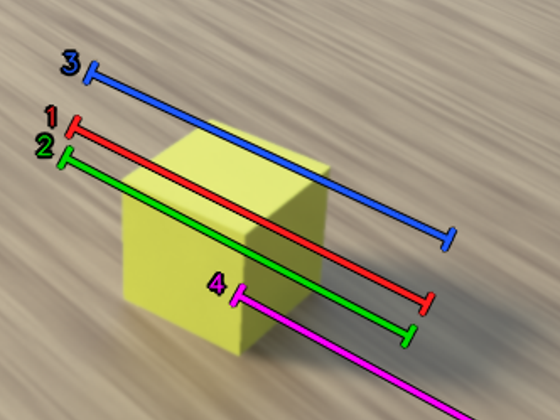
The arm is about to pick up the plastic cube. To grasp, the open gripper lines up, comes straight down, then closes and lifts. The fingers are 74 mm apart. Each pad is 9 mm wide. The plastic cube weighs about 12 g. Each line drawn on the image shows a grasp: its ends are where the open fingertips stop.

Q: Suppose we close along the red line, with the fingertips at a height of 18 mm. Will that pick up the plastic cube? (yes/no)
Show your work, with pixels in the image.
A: Open fingertips: (73, 127) and (426, 304)
Way in: clear.
The fingers overlap it by 6 mm from their tips.
Width at the pads: 23 mm
Once gripped, the pads press on it head-on.
Weight: about 12 g
Center of mass: (224, 234), 0 mm horizontally from the middle of where it's gripped
The pads can hold that.
Answer: yes
